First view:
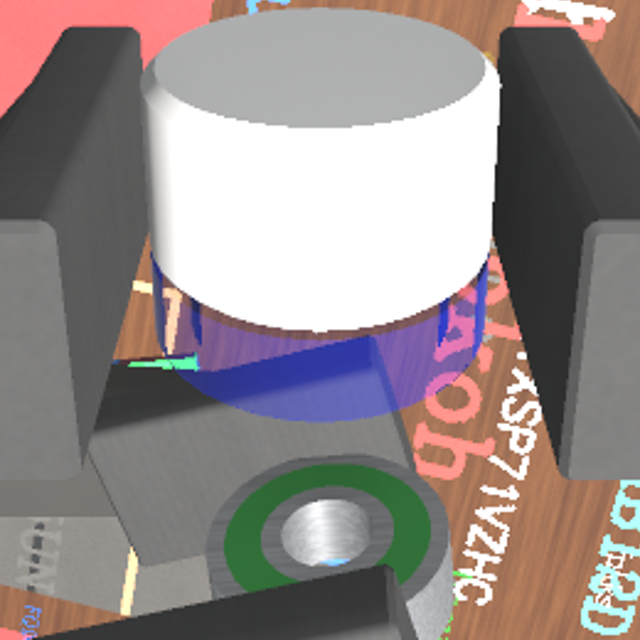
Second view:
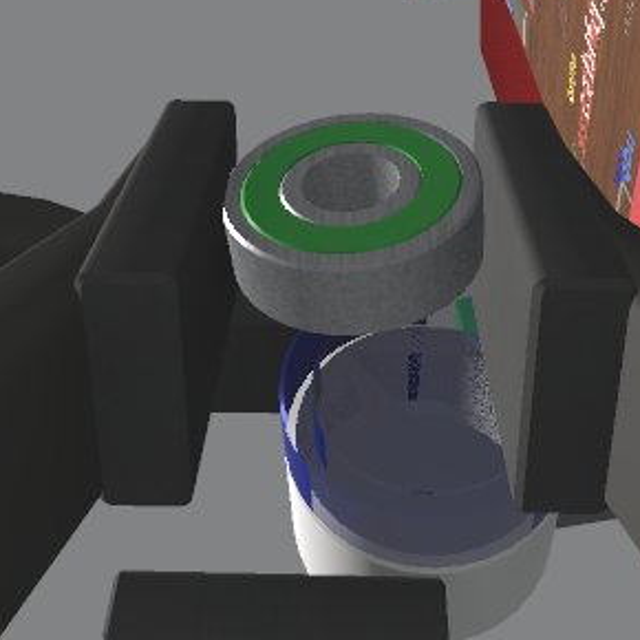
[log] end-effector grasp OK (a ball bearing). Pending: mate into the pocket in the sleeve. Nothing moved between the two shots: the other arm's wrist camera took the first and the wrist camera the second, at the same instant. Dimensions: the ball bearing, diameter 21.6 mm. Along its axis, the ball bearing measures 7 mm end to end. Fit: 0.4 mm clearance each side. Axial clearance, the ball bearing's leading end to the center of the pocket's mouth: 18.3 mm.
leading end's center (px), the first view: (327, 531)
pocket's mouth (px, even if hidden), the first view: (320, 314)
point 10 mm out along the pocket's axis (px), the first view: (320, 407)
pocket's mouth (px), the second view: (426, 381)
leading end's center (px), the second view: (358, 243)
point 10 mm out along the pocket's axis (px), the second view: (429, 313)
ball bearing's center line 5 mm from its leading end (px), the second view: (352, 197)
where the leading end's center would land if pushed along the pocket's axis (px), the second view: (361, 376)
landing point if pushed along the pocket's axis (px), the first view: (327, 359)

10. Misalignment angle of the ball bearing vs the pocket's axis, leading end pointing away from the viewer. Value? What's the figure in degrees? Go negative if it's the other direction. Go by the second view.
-5.6

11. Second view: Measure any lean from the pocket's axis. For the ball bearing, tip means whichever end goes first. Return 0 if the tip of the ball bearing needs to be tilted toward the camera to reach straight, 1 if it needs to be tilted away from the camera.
1

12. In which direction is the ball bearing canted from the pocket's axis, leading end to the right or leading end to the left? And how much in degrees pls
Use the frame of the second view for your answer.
right, 4.7°

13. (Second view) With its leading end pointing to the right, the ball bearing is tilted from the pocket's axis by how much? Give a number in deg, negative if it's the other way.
4.7

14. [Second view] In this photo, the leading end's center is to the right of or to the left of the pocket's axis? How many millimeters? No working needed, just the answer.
left, 6 mm

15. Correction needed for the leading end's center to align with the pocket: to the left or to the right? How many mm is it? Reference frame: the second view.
right, 6 mm
